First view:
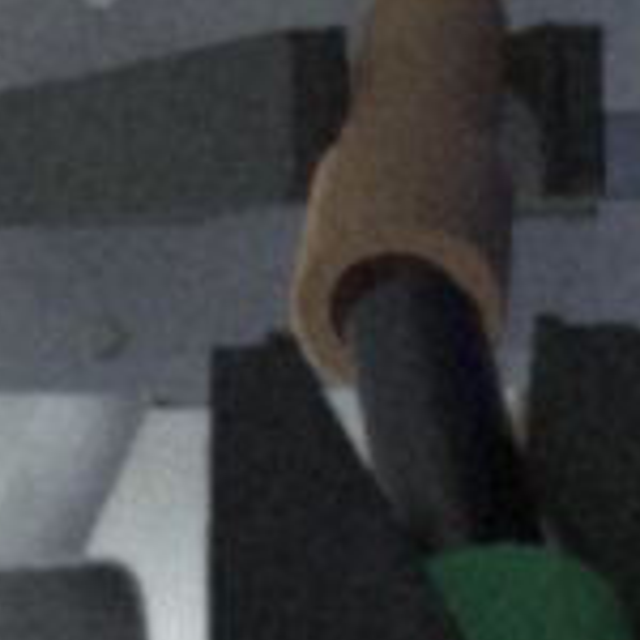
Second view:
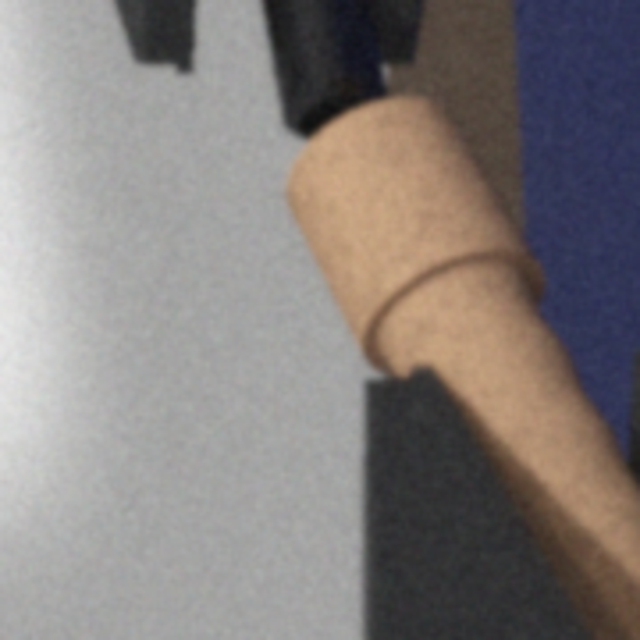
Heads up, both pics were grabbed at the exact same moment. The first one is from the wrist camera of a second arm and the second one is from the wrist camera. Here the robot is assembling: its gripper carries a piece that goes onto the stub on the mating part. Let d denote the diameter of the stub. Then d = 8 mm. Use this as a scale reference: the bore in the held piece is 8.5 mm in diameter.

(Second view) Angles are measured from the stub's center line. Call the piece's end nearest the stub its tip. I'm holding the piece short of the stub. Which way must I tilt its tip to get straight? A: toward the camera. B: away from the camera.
A

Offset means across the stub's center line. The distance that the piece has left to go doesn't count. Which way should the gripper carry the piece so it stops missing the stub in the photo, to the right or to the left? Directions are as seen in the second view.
It should carry it to the left.

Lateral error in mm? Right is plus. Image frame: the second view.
1.7 mm

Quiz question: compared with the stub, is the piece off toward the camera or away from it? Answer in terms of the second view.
Toward it

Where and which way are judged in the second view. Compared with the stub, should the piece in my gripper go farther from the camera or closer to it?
It should go farther from the camera.

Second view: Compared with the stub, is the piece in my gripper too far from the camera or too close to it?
It's too close to the camera.

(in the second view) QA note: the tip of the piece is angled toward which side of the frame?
Left
